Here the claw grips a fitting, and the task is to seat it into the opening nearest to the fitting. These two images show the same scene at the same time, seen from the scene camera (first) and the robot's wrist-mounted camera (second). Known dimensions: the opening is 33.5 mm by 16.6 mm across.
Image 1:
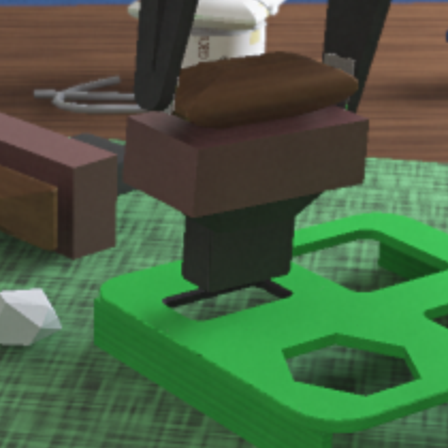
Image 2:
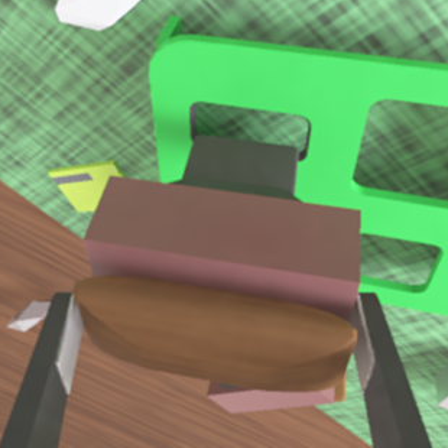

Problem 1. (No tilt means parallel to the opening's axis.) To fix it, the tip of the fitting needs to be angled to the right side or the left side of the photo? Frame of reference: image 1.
It needs to be angled to the right side.

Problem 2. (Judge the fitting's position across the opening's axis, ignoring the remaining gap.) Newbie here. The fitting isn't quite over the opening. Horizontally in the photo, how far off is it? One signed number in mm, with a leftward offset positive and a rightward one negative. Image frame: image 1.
-2 mm

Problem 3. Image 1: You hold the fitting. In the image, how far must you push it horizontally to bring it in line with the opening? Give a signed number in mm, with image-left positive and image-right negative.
+2 mm

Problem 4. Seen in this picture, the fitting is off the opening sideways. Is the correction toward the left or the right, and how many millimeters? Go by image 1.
Toward the left, 2 mm

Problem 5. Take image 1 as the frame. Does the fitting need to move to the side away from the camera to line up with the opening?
Yes

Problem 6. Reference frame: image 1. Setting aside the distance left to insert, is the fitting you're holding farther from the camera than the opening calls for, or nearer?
Nearer
